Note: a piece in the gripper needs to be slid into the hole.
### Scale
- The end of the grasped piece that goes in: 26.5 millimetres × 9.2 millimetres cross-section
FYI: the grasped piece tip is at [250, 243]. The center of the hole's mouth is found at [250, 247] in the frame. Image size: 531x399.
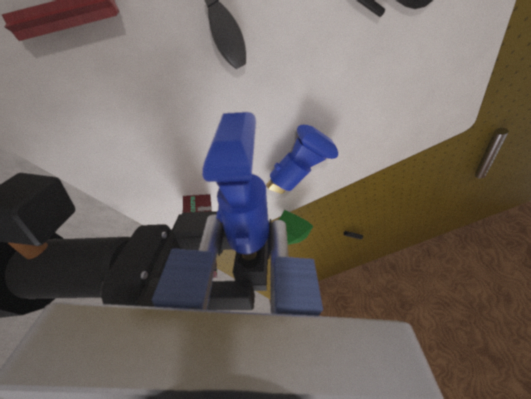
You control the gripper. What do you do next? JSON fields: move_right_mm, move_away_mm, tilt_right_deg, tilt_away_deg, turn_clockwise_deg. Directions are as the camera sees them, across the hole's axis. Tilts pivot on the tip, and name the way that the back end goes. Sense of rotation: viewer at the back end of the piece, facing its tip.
{"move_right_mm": 0.0, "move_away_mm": -2.3, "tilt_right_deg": -1, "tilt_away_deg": 1, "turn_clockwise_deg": 2}
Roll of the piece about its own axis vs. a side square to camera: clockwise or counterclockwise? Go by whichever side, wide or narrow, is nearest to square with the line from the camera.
Clockwise
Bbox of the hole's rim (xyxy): [239, 230, 261, 267]
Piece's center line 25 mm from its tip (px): [245, 217]
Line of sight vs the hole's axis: 39.1°
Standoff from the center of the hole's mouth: 0.9 mm
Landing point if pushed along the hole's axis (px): [250, 244]
